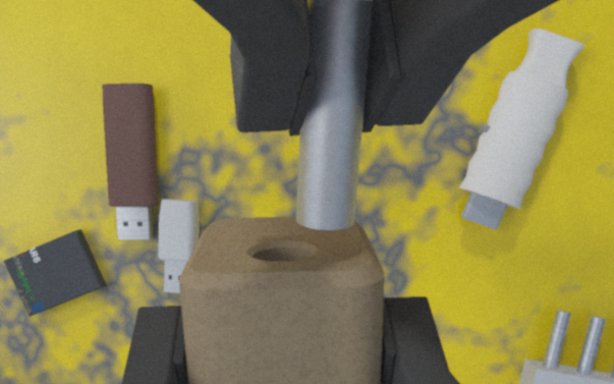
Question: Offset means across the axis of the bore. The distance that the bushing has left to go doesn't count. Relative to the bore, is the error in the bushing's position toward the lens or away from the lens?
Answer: Toward the lens
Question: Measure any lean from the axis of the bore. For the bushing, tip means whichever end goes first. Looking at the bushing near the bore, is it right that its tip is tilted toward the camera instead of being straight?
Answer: No
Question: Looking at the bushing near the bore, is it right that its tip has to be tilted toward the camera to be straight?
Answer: Yes
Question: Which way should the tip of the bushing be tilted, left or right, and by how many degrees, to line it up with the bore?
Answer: Right, 3 degrees
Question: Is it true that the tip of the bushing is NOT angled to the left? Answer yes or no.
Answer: no
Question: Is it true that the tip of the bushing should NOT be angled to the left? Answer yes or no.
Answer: yes
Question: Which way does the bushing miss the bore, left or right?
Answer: right
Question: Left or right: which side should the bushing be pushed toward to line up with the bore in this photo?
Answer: left
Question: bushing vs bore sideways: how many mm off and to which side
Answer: 7 mm, right
